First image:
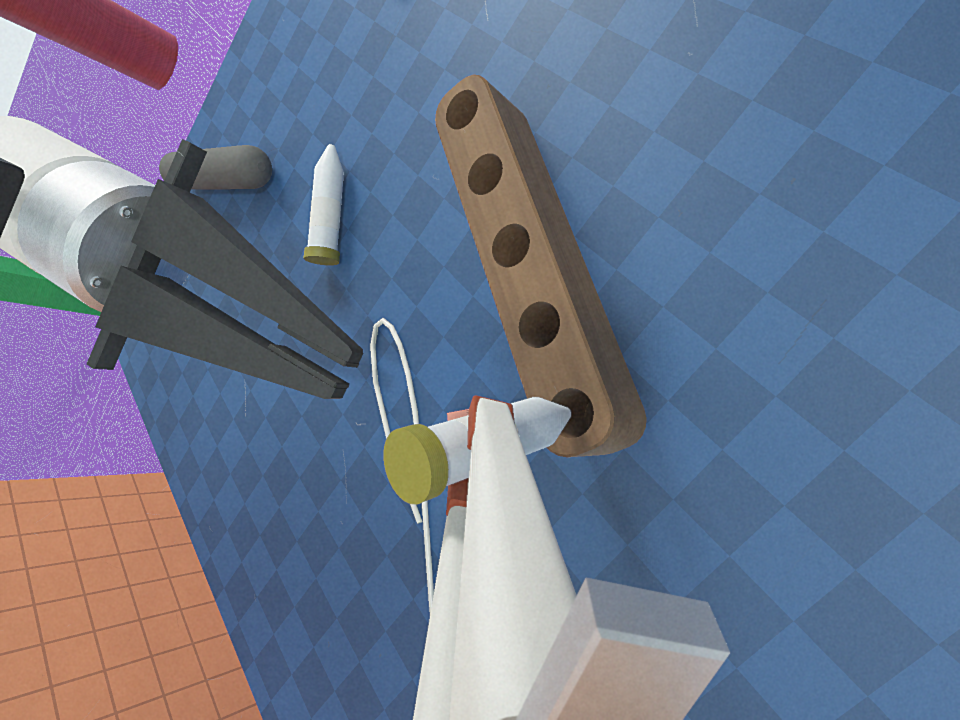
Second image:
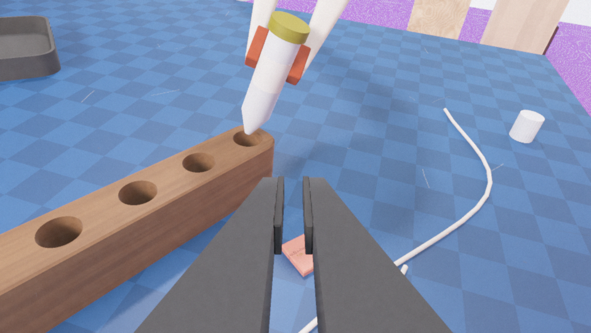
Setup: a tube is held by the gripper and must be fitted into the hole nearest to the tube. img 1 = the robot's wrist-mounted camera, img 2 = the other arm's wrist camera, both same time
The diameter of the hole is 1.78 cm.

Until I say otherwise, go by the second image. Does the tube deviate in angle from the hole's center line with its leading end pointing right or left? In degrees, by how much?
16.3° left

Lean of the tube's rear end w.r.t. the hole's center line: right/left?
right

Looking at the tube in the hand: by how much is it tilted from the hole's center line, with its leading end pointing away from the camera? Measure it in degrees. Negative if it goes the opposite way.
5.0
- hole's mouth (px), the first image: (570, 413)
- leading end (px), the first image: (566, 413)
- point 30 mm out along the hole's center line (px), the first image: (527, 409)
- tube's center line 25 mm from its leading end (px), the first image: (519, 428)
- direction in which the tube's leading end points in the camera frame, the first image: [0.70, -0.13, 0.70]
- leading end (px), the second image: (248, 132)
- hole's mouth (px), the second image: (247, 138)
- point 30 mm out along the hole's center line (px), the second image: (248, 93)
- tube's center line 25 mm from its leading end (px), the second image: (261, 98)
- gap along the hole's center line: 4.0 mm
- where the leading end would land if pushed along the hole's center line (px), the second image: (247, 137)
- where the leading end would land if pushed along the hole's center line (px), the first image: (571, 413)
